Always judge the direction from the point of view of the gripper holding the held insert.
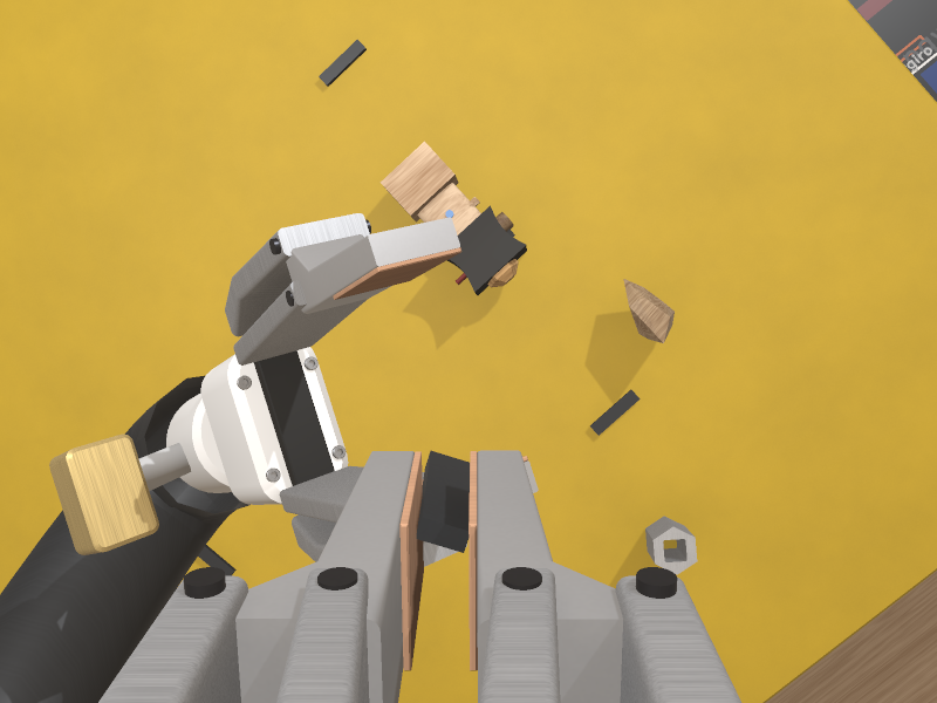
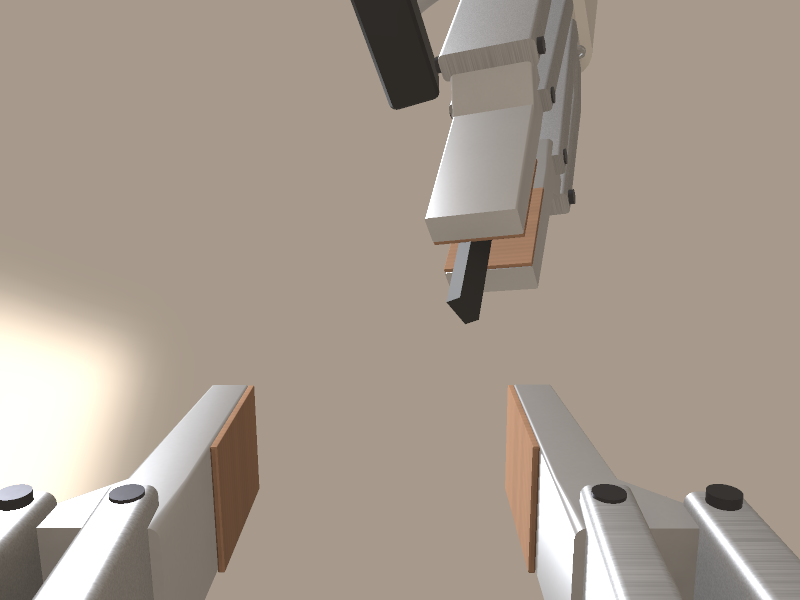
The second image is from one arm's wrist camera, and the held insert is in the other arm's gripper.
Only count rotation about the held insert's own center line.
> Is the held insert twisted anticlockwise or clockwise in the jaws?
clockwise

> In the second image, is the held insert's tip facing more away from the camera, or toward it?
toward

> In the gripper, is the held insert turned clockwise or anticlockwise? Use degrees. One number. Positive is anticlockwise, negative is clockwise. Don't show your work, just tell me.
-18
